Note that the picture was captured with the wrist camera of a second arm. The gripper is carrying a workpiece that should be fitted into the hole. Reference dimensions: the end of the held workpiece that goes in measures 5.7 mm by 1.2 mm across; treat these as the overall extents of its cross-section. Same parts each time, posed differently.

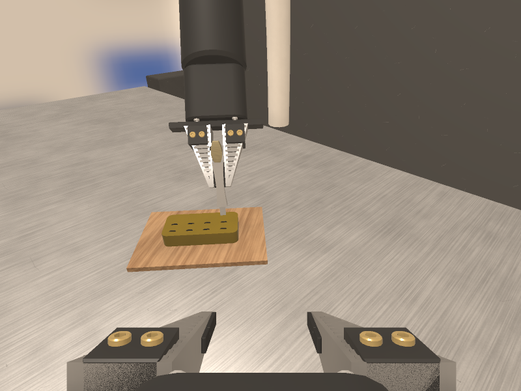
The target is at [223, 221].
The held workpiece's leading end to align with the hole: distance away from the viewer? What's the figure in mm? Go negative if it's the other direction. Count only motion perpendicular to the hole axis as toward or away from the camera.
-3.4

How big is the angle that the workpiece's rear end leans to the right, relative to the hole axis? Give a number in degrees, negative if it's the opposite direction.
0

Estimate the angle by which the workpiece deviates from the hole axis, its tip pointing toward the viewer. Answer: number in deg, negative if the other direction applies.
0
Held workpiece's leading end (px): [223, 214]

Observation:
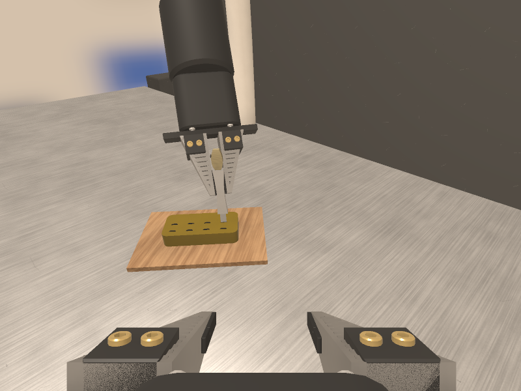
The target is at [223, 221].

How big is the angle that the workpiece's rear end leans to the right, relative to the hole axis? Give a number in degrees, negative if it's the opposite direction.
0

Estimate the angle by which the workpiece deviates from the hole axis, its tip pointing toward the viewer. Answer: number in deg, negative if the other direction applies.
0
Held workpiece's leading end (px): [223, 221]

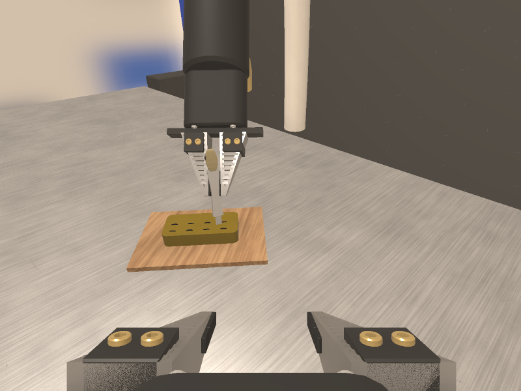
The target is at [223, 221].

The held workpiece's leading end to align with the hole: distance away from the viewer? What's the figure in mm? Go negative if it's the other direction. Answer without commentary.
5.7

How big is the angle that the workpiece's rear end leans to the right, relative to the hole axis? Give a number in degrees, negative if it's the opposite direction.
0

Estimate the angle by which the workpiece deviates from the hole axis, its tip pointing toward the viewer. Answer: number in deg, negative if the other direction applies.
0
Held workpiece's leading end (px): [219, 223]

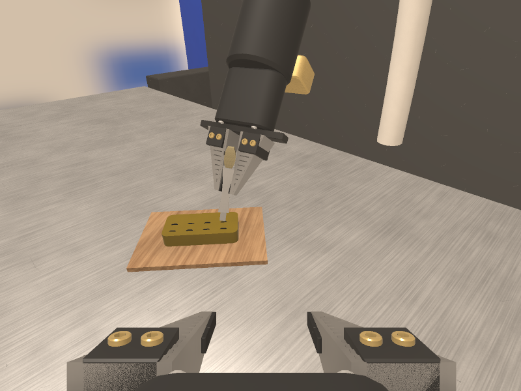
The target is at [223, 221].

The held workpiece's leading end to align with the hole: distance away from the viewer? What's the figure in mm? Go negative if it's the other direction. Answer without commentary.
2.6

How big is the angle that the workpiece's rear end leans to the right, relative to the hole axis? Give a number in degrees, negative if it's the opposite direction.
10
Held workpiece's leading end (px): [222, 220]

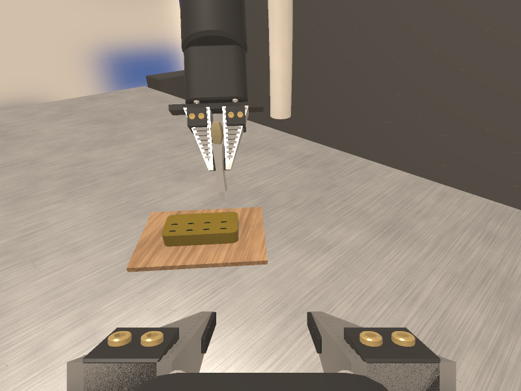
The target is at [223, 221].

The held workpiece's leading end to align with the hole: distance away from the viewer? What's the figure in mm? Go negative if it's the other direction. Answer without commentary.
-7.2

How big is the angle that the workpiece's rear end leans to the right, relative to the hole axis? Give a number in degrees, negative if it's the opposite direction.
1

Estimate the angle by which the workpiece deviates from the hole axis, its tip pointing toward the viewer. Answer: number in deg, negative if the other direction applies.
3
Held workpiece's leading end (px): [222, 200]

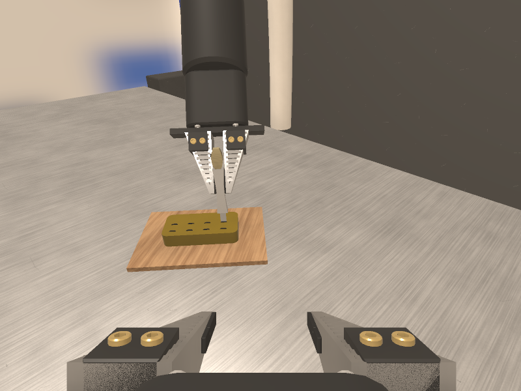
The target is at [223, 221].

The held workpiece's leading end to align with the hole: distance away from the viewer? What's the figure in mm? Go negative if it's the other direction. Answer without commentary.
0.0

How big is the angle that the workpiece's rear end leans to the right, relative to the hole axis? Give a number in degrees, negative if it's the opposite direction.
0

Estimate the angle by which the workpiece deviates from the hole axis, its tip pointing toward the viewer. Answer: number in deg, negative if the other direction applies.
0
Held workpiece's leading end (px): [223, 220]

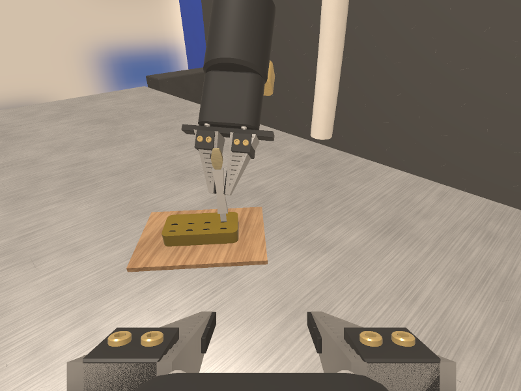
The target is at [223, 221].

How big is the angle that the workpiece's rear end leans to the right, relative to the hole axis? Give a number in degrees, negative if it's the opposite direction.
0

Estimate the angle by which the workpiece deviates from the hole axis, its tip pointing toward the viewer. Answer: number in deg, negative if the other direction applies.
0
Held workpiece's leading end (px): [223, 221]

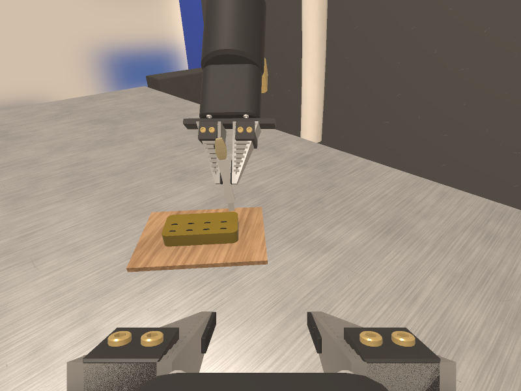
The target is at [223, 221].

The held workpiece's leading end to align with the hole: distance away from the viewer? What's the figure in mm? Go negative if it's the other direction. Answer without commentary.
-3.5

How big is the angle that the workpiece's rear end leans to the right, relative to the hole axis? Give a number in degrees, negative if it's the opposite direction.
-4

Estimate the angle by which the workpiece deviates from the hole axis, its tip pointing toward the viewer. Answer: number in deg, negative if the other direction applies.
-3
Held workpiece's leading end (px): [231, 210]
